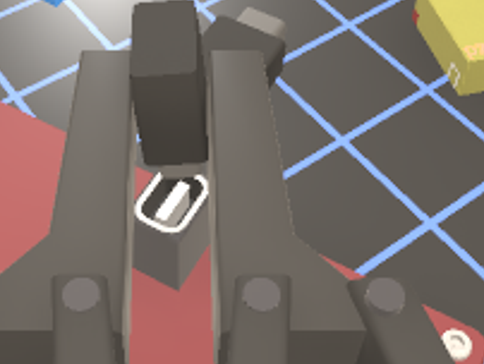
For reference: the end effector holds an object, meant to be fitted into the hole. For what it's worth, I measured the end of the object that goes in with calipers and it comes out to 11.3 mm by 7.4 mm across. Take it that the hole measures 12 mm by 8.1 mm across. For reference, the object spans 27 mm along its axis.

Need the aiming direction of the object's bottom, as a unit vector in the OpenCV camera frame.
[0.10, 0.72, 0.69]
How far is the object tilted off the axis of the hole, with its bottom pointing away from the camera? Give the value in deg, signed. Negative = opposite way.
-3
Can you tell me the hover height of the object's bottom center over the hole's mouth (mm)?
12.4
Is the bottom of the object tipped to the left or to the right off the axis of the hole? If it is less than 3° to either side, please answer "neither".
Right
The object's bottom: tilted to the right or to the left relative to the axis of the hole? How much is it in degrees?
6° right
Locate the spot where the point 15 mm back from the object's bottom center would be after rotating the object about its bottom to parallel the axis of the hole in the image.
(181, 96)
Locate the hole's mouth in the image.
(172, 198)
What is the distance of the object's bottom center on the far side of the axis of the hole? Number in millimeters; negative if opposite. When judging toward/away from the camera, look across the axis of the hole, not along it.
0.6
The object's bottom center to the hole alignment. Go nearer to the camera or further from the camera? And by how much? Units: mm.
0.6 mm nearer
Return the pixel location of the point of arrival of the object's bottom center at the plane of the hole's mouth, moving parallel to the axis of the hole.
(180, 195)
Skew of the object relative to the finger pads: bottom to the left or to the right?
Right
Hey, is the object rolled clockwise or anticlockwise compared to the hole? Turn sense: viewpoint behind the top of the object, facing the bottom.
Anticlockwise
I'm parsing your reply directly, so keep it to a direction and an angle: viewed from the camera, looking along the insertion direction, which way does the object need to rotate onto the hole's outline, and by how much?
clockwise 31°
